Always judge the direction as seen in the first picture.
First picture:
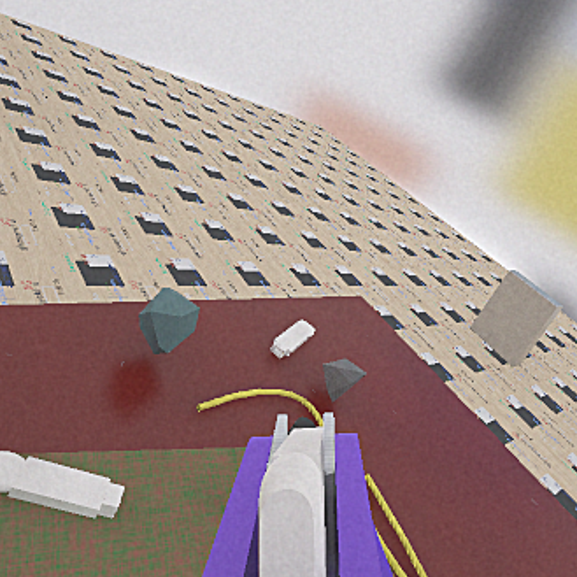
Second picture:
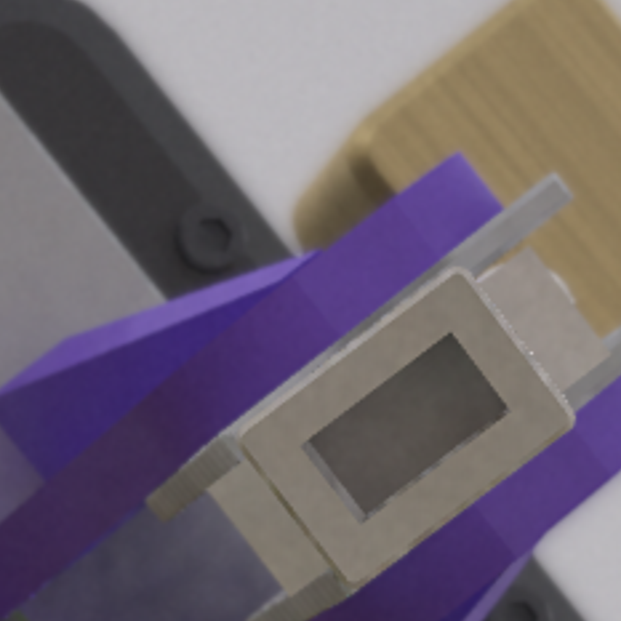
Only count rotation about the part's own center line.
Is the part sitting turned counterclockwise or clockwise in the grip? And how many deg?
1.4° counterclockwise
